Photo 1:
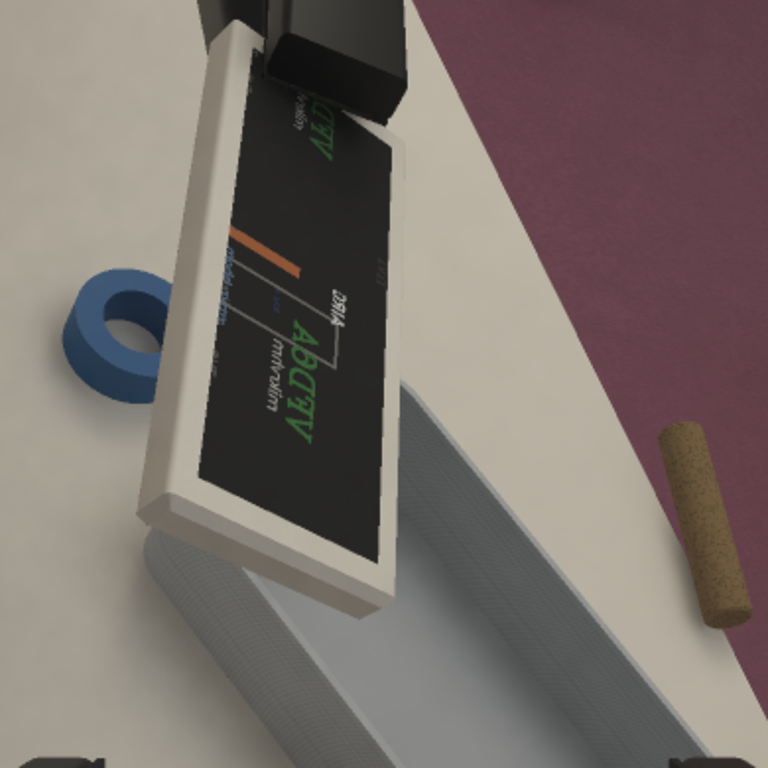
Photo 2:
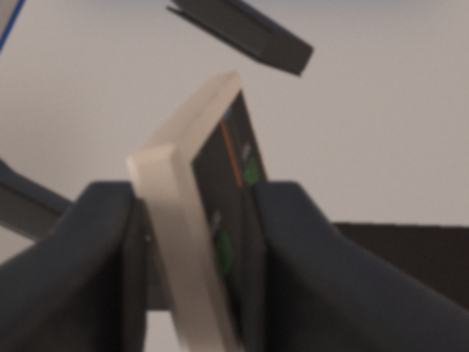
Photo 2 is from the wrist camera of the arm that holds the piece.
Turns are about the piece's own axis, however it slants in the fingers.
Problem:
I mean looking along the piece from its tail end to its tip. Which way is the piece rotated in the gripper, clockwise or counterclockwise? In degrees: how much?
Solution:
counterclockwise, 16.3°
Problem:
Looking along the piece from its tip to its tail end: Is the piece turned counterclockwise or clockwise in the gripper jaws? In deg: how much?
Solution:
clockwise, 16.3°
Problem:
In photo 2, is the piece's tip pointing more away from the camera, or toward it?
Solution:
away
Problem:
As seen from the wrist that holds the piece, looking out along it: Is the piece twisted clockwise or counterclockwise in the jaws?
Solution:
counterclockwise
